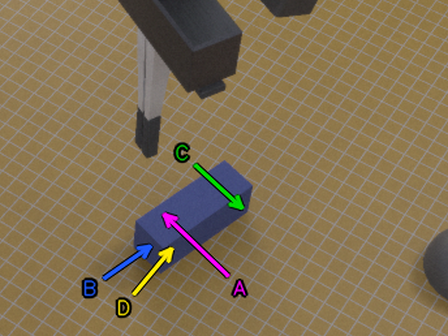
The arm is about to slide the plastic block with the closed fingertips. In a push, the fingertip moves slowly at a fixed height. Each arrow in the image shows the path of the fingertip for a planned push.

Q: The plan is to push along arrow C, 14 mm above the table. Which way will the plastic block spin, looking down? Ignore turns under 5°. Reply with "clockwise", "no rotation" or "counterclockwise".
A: clockwise
